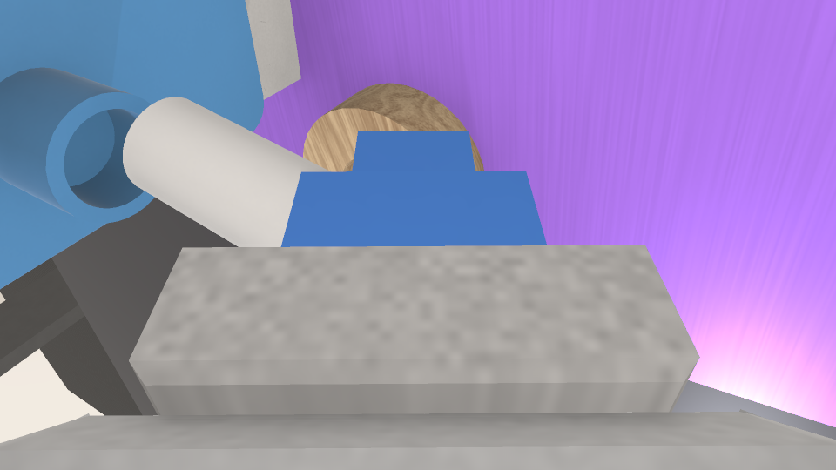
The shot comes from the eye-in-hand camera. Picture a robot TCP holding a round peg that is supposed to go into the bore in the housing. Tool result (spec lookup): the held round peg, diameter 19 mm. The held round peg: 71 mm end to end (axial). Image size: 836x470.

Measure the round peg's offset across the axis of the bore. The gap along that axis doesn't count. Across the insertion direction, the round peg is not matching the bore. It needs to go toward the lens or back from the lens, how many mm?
Toward the lens, 1 mm.

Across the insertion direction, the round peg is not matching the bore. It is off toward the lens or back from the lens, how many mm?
Back from the lens, 1 mm.

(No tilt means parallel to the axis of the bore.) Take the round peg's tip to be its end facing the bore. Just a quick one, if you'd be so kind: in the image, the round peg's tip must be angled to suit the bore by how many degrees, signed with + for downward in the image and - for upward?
+6.2°

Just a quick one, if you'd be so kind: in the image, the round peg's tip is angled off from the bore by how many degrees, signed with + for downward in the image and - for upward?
-6.2°

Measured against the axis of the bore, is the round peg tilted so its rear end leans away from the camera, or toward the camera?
away
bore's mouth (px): [115, 159]
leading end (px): [167, 145]
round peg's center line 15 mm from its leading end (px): [226, 177]
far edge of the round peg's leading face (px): [199, 159]
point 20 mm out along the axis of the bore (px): [188, 190]
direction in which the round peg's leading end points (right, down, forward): [-0.84, -0.44, 0.31]
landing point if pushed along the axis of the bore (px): [134, 132]
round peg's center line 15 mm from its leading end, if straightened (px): [225, 167]
